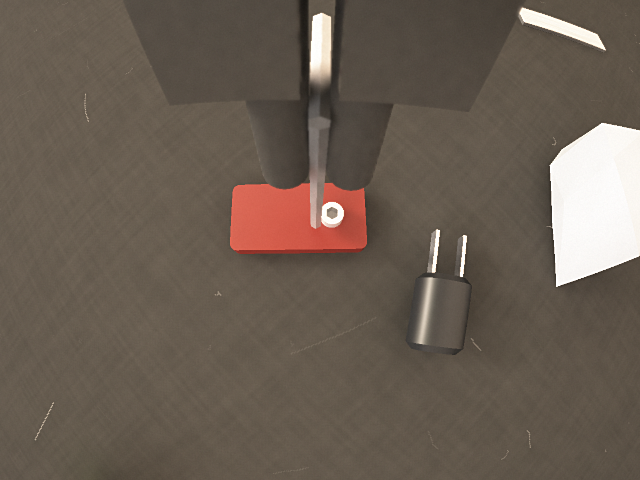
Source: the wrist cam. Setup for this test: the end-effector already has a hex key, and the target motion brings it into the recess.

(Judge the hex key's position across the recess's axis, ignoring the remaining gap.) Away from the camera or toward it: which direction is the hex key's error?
Toward the camera.

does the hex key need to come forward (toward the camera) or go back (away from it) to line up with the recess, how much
back, 5.2 mm

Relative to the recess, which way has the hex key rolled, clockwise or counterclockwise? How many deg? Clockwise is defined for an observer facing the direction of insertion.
Clockwise, 2°

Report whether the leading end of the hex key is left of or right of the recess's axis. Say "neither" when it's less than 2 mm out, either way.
Left

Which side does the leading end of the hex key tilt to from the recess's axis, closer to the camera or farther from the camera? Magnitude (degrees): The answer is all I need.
0°

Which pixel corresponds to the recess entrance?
(332, 212)

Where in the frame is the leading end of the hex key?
(315, 223)

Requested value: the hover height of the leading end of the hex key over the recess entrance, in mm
0.2 mm

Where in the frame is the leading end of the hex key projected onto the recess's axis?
(332, 212)

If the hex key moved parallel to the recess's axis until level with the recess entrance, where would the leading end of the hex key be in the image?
(315, 223)

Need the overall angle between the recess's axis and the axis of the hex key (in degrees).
0°
